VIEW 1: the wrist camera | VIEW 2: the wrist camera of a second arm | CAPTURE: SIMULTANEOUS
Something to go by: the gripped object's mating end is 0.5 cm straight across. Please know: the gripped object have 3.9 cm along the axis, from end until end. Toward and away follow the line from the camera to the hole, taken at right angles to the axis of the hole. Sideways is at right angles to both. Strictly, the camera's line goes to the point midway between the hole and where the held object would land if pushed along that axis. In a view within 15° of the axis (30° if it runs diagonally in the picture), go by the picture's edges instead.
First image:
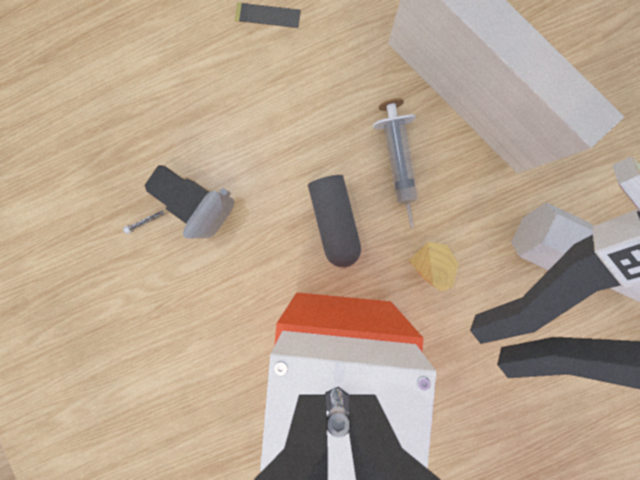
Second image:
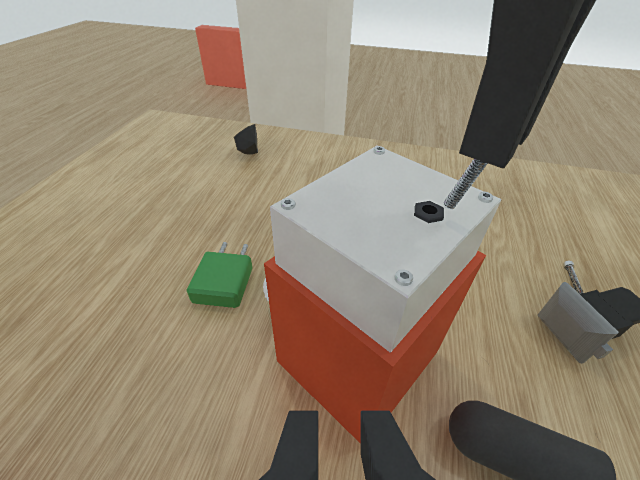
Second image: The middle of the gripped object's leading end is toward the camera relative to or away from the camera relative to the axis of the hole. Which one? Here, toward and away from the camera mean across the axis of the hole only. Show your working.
The second image: leading end at [448, 205], hole at [429, 209]
The first image: leading end at [336, 394], hole at [337, 403]
Let g be the gap along the axis, d the offset away from the second image's camera, and s the offset to the right in the second image
s ≈ 6.5 mm
In the second image it looks 3.4 mm out along the axis: 0.81 g + 0.58 d - 0.02 s = 3.4
In the first image it looks -0.1 mm across the axis (right is positive): -0.98 d - 0.22 s = -0.1
Solving: g = 5.3 mm, d = -1.4 mm
Answer: toward
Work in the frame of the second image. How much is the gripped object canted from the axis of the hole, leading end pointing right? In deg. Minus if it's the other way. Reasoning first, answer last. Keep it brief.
Leading end at [448, 205]
20 mm back along its center line: [476, 166]
If it were straight, that would be at [464, 160]
The difference has a component of 13.7 px right
At about 3.01 px/mm, that's 13.7 / 3.01 = 4.6 mm
Its back end leans asin(4.6 / 20) = 13° that way, so its leading end points left
Answer: -13
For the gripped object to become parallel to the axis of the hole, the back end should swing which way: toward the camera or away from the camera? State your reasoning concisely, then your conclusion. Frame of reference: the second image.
Leading end at [448, 205]
20 mm back along its center line: [476, 166]
If it were straight, that would be at [464, 160]
The difference has a component of 1.7 px toward the camera
At about 1.38 px/mm, that's 1.7 / 1.38 = 1.2 mm
Its back end leans asin(1.2 / 20) = 3° that way, so its leading end points away from the camera
Answer: away
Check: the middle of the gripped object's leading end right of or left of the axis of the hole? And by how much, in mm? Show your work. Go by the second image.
Leading end at [448, 205], hole at [429, 209]
Gap along the axis ≈ 5.3 mm
Pushed straight in, it lands at [445, 215]
Its miss has a component of 16.6 px right
Scale that way ≈ 2.55 px/mm
Offset = 16.6 / 2.55 = 6.5 mm
Answer: right, 6.5 mm
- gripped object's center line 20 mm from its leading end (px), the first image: [337, 407]
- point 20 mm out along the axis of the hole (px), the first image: [337, 430]
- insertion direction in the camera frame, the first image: [0.04, 0.00, 1.00]
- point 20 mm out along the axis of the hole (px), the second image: [442, 167]
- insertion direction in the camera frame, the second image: [-0.02, 0.73, 0.69]
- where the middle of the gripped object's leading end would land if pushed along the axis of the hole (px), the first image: [336, 388]
